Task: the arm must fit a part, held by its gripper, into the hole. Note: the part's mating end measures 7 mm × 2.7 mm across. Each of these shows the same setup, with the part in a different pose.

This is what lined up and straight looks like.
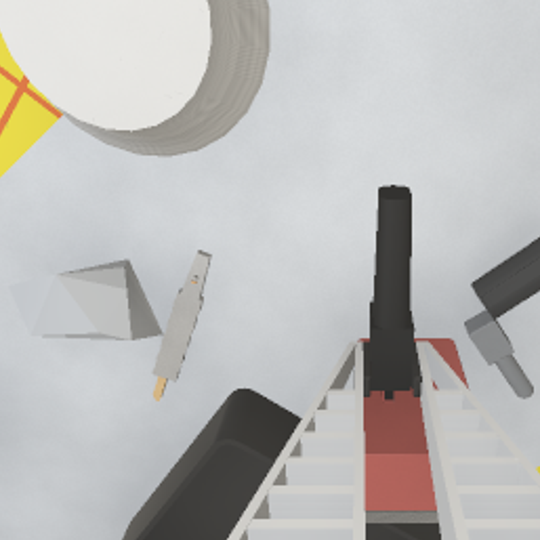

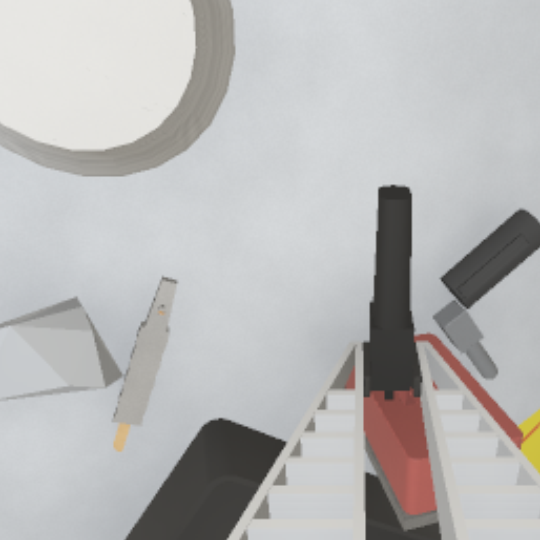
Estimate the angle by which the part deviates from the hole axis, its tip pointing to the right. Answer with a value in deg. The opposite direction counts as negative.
0.0
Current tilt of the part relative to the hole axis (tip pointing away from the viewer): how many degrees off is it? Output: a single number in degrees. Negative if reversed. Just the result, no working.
0.0
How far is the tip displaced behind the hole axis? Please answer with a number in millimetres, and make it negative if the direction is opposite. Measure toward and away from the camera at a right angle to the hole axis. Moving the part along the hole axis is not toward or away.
-0.6
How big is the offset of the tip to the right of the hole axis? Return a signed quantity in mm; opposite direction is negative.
-5.3
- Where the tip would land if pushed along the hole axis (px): (388, 396)
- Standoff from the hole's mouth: 1.2 mm

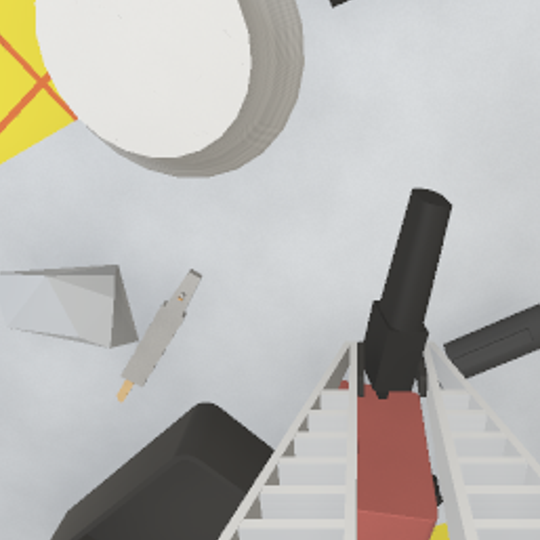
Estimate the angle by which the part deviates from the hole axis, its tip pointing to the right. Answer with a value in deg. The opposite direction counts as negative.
-0.1
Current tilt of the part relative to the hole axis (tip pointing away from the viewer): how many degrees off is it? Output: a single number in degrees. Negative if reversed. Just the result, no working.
0.0
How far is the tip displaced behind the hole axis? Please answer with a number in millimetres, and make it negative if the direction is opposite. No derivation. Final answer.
0.7
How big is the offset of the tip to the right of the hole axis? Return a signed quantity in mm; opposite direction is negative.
3.9
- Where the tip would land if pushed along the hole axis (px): (366, 445)
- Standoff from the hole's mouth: 21.6 mm
